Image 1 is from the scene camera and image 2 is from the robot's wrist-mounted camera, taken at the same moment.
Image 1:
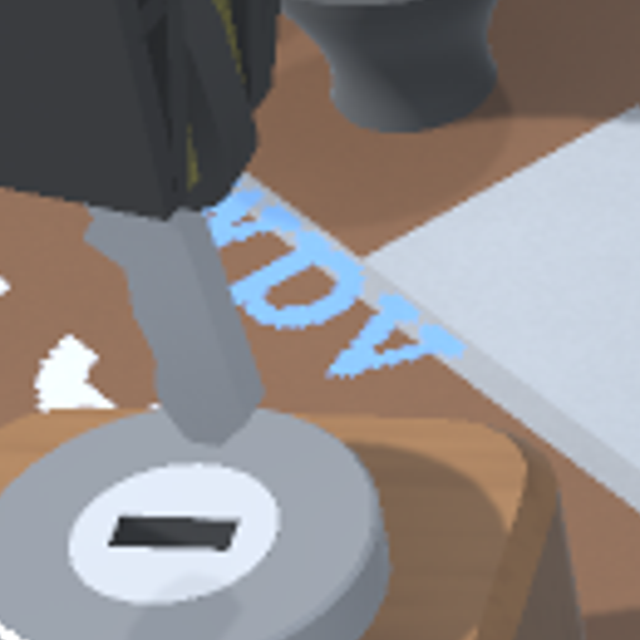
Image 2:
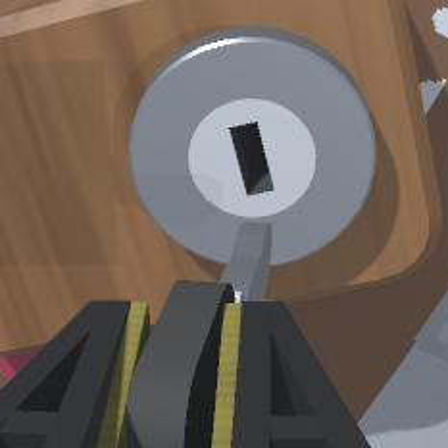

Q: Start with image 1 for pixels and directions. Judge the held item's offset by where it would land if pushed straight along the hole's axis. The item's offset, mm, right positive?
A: 3.9 mm
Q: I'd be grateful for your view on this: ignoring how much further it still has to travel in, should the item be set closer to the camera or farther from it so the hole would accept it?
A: farther
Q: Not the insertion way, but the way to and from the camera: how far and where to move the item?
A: 1.7 mm farther from the camera
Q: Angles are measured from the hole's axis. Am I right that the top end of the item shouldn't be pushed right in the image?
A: No
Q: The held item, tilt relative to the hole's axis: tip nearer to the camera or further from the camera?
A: further
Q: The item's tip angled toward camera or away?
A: away
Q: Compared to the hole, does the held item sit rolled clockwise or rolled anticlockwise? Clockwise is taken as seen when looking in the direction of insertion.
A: clockwise
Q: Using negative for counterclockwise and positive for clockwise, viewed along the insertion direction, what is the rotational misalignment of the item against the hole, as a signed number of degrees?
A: +13°
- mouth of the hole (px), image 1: [174, 533]
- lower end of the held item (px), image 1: [212, 428]
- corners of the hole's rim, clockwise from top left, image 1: [120, 515], [240, 519], [228, 551], [107, 546]
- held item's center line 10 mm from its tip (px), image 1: [176, 324]
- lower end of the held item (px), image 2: [258, 233]
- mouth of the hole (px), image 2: [252, 159]
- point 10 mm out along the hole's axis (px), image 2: [249, 197]
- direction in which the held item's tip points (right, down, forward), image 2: [0.13, -0.41, 0.90]
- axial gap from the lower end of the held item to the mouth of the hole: 9.5 mm
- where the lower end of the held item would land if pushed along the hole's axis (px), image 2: [260, 194]
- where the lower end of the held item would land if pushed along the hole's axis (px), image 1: [236, 536]
